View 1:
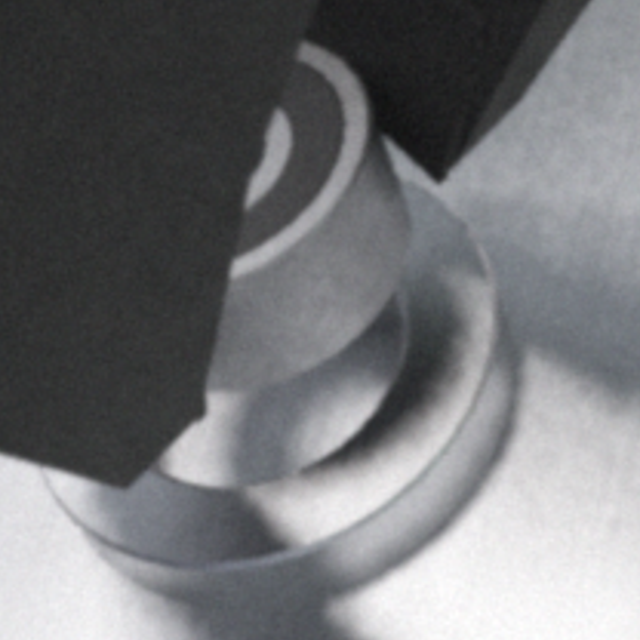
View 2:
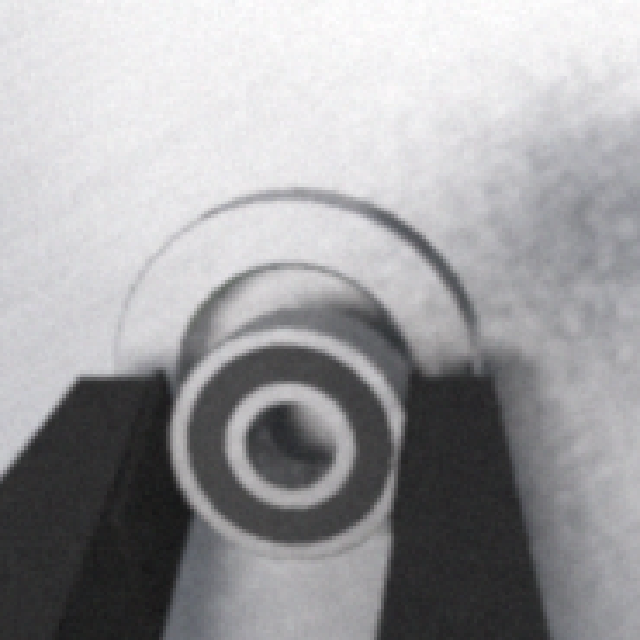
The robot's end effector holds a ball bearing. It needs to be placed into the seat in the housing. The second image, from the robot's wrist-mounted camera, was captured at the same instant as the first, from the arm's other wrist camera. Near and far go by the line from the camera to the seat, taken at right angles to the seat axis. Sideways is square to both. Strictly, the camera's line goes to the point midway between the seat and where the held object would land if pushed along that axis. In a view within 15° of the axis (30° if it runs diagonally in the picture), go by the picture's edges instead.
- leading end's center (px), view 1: (256, 262)
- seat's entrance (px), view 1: (252, 351)
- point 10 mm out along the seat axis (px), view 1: (207, 266)
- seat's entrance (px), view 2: (296, 381)
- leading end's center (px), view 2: (309, 420)
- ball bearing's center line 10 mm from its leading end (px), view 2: (290, 446)
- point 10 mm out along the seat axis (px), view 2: (277, 406)
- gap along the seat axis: 8.7 mm
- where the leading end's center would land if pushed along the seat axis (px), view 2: (324, 398)
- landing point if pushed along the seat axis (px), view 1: (292, 337)

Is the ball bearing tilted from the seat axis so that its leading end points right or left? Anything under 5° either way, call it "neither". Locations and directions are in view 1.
neither

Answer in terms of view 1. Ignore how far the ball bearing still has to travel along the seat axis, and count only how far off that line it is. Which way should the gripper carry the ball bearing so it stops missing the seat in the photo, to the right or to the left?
It should carry it to the left.

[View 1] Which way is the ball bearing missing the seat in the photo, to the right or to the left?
It's missing it to the right.
